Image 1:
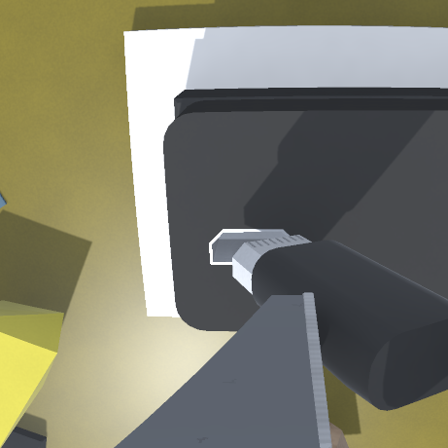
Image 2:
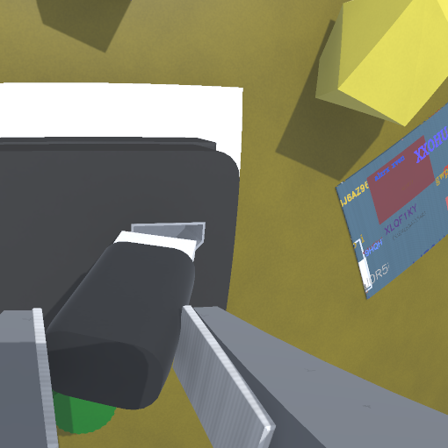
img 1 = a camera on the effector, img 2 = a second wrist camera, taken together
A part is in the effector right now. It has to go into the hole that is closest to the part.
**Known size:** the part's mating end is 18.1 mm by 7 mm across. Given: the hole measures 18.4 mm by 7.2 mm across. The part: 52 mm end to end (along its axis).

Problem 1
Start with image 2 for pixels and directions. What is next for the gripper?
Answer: Swing the part's tail end 25 degrees right and 5 degrees up in the image, pivoting on its tip. Move the part 4.3 mm right and 0.8 mm up in the image. Then slide it straight in.
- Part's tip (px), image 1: [271, 254]
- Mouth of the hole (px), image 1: [253, 246]
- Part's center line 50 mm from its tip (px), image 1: [419, 356]
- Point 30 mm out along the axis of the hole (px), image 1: [245, 315]
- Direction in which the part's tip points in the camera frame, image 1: [-0.40, -0.15, 0.90]
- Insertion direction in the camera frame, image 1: [0.03, -0.26, 0.96]
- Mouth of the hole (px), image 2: [168, 239]
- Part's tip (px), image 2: [157, 249]
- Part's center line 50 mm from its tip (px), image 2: [101, 364]
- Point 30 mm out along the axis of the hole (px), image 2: [211, 281]
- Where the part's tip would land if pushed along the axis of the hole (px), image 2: [151, 242]
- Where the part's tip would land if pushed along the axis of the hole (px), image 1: [272, 243]
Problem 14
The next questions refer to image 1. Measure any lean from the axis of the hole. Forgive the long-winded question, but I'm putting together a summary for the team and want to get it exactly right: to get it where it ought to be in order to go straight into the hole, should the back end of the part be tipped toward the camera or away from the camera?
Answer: Away
